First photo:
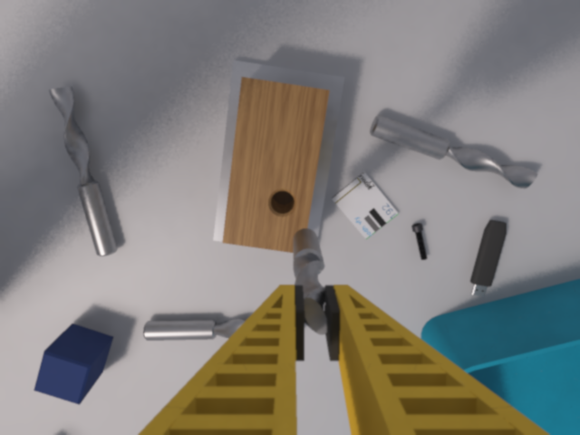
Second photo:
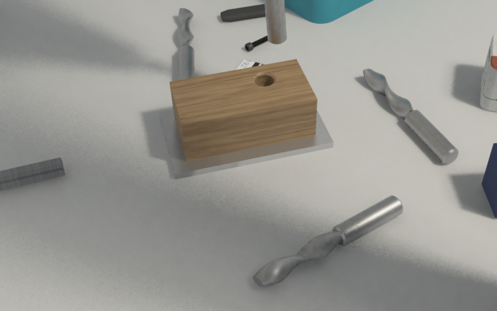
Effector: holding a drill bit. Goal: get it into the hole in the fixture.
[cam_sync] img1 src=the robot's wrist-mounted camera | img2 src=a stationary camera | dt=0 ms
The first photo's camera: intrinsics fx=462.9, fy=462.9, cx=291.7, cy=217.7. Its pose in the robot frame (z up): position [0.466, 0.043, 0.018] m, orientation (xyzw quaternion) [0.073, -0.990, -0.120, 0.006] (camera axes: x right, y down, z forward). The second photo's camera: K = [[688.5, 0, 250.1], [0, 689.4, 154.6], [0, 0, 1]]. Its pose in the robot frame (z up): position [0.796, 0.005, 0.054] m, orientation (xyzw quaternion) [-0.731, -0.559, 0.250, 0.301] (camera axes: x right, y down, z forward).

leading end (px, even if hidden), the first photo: x=305, y=240
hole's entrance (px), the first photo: x=282, y=202
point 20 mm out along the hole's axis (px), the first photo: x=281, y=211
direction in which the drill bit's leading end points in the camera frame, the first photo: [0.00, -0.17, 0.98]
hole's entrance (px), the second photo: x=264, y=79
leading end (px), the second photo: x=277, y=39
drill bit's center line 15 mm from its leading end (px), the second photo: x=275, y=19
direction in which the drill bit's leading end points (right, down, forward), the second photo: [0.09, 0.70, 0.71]
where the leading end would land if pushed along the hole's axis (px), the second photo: x=277, y=63
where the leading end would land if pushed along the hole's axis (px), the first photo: x=304, y=230

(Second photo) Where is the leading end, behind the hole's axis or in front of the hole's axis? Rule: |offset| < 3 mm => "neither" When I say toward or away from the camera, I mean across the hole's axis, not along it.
behind

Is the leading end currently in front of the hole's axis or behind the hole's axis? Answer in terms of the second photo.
behind

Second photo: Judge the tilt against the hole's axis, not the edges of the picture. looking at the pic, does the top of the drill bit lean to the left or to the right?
left

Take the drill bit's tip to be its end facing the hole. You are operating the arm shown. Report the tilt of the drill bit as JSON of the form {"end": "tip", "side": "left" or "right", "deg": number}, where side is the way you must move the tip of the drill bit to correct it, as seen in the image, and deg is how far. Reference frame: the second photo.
{"end": "tip", "side": "left", "deg": 4}

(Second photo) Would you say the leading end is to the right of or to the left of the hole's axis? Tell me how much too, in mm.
8.4 mm right

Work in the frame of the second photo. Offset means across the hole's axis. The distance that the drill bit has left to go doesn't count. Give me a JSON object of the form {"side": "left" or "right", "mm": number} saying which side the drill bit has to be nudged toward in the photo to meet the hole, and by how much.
{"side": "left", "mm": 8.4}

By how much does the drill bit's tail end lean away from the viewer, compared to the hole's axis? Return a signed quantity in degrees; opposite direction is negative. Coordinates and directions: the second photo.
-1
